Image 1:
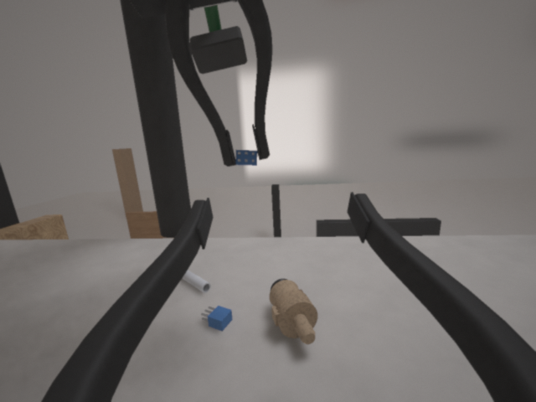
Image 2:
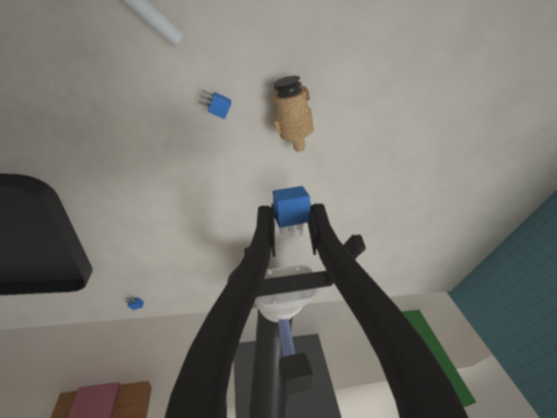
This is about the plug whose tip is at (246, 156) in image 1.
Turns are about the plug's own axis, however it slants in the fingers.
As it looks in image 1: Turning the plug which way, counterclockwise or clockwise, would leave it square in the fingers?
Counterclockwise

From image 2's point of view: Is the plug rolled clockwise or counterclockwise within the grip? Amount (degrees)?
13.5° counterclockwise

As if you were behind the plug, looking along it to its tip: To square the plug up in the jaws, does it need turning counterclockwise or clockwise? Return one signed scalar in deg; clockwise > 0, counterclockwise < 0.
+13.5

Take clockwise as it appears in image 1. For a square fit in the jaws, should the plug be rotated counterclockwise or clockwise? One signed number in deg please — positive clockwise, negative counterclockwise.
-13.5
